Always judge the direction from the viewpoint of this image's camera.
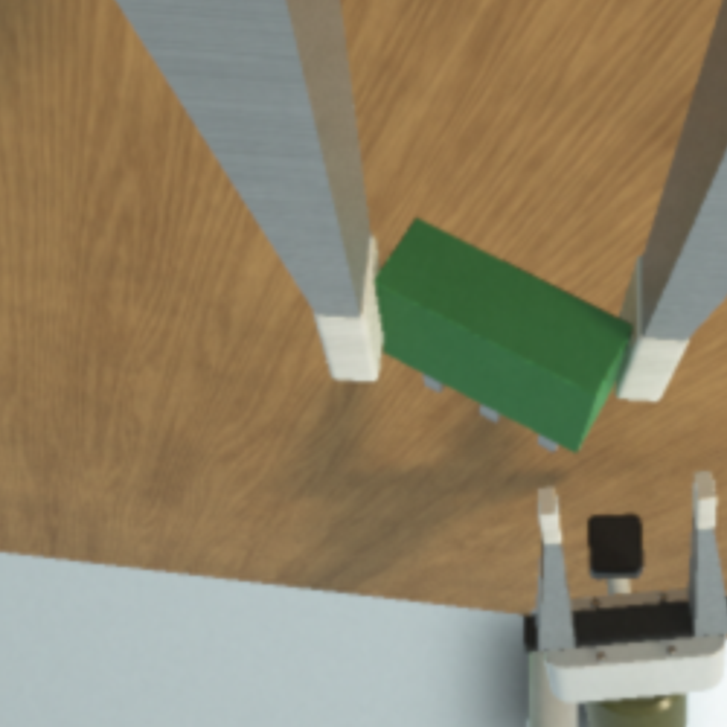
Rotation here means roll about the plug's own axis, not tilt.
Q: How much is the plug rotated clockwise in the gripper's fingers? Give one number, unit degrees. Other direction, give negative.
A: 25
